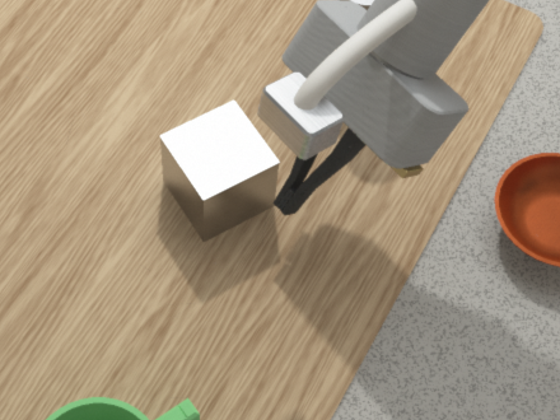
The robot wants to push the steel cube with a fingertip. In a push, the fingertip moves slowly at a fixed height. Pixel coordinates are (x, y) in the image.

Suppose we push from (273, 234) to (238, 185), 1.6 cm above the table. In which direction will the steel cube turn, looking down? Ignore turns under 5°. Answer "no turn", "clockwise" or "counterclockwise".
counterclockwise
